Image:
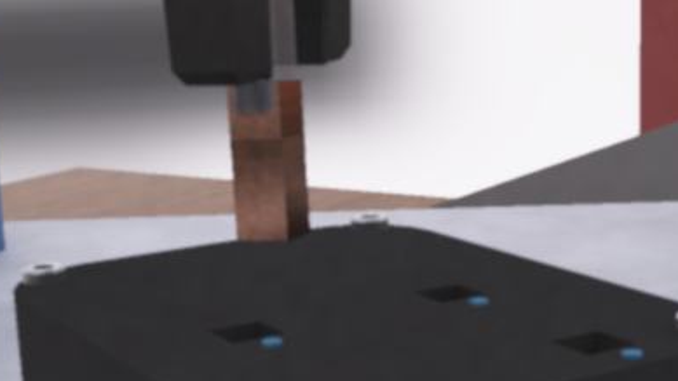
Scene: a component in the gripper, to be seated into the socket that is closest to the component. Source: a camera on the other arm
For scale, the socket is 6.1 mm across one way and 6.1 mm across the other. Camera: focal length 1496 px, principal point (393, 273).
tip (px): (274, 237)
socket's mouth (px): (246, 332)
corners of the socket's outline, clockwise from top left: (207, 330), (259, 321), (285, 333), (232, 343)
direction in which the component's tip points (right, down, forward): [0.05, 0.98, 0.17]
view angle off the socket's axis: 74.5 deg
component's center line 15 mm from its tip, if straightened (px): (266, 94)
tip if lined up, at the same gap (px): (240, 243)
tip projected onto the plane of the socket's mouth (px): (278, 324)
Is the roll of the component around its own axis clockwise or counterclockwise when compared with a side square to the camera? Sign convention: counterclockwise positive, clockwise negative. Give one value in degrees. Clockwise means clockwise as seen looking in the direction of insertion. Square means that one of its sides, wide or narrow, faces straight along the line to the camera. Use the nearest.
-25.5
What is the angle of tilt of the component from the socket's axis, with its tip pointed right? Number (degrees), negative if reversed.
0.5
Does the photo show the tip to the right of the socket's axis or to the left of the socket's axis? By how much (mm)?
right, 3.5 mm
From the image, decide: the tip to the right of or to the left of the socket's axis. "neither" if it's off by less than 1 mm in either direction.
right
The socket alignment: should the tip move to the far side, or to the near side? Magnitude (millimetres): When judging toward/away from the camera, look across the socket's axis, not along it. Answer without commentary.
near side, 2.1 mm
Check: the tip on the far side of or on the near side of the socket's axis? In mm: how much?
far side, 2.1 mm
